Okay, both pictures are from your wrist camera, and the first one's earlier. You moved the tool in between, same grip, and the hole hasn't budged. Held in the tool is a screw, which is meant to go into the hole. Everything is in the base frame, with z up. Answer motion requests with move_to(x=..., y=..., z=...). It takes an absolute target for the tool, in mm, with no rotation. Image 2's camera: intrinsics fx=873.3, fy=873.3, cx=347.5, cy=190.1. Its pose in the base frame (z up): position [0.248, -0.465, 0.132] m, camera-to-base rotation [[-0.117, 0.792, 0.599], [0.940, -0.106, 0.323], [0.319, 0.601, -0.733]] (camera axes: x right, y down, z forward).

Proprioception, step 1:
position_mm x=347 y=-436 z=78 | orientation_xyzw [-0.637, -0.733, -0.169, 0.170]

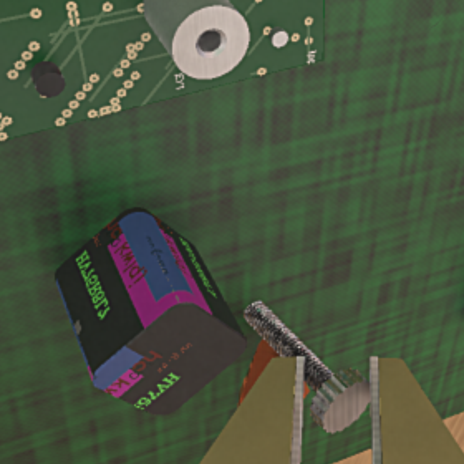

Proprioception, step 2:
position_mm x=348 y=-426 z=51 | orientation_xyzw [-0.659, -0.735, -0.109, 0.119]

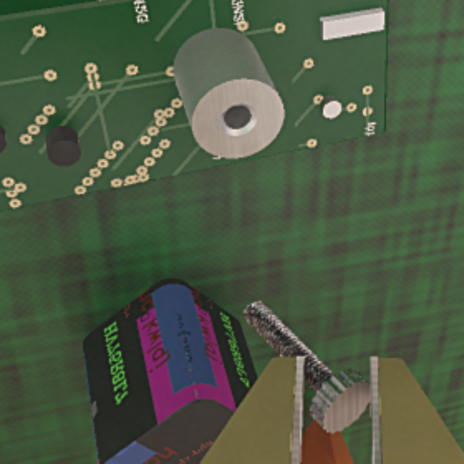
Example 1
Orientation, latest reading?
[-0.659, -0.735, -0.109, 0.119]

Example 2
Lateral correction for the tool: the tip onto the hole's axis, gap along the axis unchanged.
move_to(x=318, y=-427, z=51)

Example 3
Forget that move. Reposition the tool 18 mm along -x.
move_to(x=330, y=-426, z=51)

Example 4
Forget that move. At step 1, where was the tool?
x=347 y=-436 z=78
